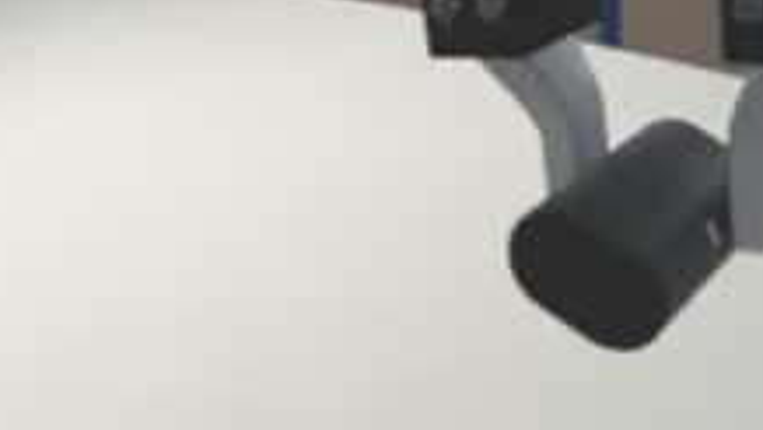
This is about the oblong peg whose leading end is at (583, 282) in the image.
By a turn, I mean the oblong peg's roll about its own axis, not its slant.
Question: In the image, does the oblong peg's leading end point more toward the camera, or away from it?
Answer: Toward
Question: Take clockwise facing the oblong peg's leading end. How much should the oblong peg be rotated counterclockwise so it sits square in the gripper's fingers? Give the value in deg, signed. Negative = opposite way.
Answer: +31
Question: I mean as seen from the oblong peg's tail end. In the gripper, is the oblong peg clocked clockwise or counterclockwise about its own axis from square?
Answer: Counterclockwise
